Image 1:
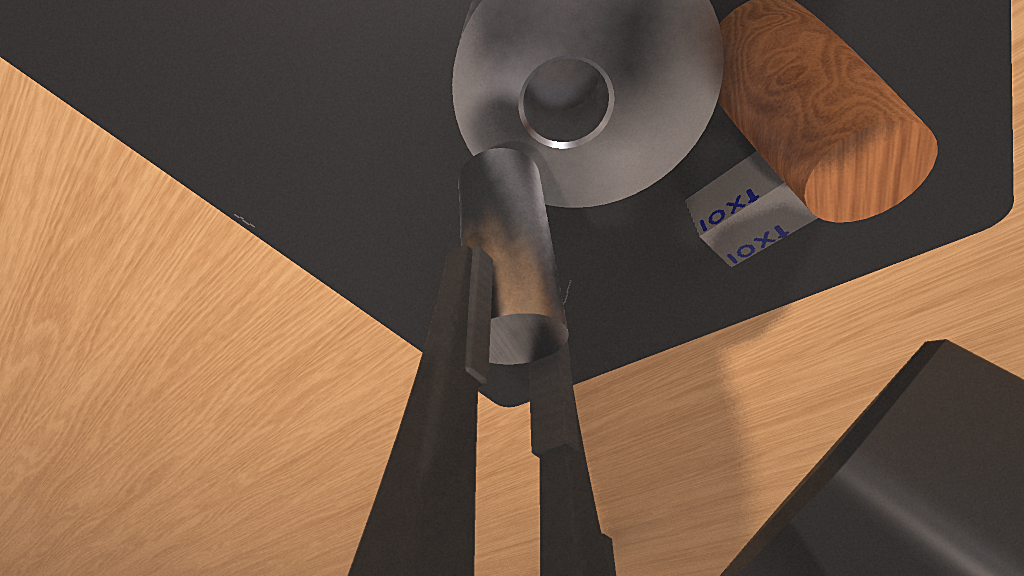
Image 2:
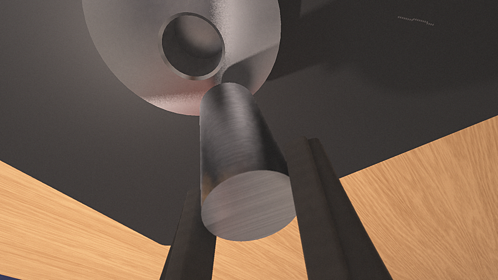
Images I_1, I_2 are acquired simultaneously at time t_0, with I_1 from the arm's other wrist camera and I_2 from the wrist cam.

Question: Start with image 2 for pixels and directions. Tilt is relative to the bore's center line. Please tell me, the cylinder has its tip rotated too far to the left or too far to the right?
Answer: Too far to the left.
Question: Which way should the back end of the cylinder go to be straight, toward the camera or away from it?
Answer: Away from the camera, by 9°.
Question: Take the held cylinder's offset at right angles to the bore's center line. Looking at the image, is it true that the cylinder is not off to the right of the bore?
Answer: No
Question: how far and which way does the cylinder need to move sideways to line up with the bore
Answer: 20 mm left
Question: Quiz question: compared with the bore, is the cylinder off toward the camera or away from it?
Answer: Away from it
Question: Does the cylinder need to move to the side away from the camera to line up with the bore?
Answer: No
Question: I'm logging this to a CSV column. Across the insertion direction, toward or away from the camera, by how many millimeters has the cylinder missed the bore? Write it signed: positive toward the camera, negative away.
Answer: -13
